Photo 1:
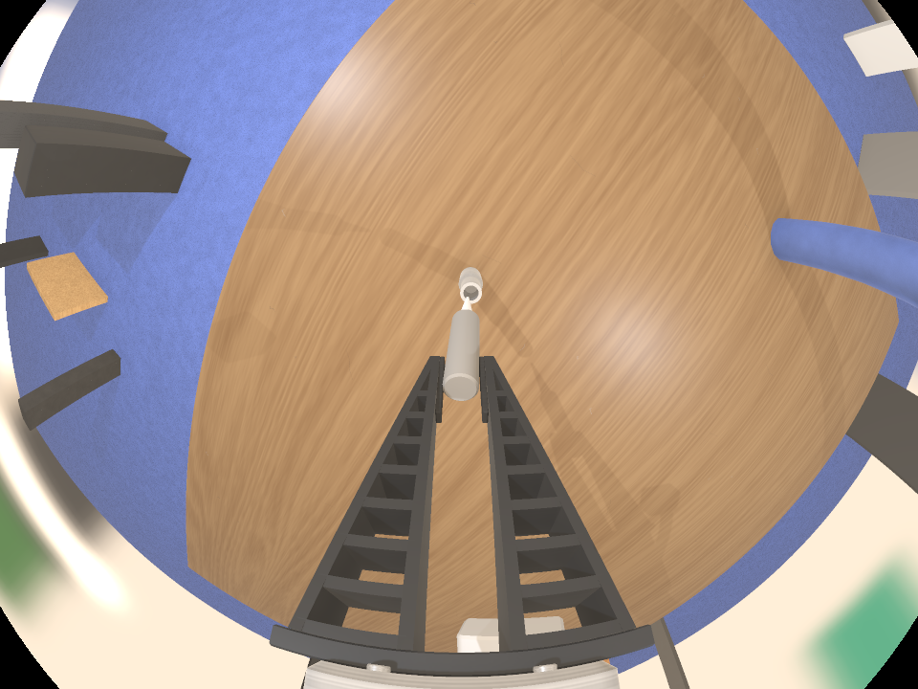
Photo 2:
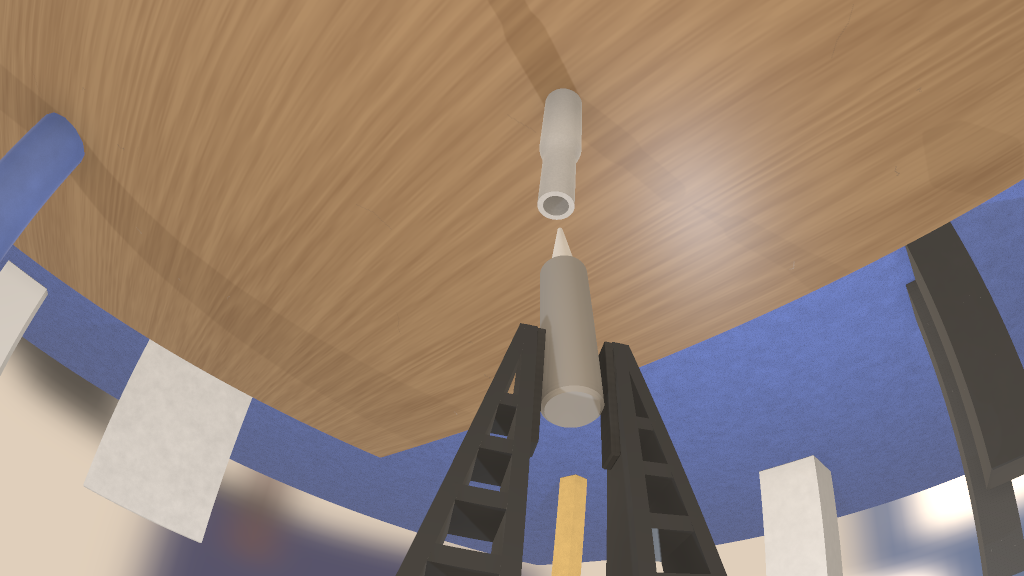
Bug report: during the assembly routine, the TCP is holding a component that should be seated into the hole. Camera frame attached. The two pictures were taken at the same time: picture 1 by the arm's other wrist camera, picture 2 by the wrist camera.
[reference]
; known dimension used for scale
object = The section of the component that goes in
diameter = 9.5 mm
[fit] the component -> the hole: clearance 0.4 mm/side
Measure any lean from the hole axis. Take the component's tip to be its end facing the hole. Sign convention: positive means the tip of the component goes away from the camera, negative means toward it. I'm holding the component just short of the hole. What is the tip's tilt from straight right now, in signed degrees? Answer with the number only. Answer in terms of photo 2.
14
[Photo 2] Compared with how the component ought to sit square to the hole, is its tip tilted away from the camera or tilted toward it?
Away from the camera
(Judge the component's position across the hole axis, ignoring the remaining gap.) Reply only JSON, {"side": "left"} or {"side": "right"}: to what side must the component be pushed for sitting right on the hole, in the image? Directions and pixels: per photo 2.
{"side": "left"}
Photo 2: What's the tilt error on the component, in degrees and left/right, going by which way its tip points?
4° left
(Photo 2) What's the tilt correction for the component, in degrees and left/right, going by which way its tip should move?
4° right
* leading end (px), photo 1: (467,298)
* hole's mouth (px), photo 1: (471,293)
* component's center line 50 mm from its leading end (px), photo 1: (464,340)
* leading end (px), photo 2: (560,229)
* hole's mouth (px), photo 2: (555,205)
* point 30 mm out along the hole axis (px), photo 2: (551,260)
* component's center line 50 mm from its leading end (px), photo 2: (566,313)
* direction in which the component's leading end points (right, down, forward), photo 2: [0.04, -0.58, 0.81]
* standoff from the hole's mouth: 14.1 mm
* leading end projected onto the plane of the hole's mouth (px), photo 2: (561,205)
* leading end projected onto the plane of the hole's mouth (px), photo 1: (467,294)
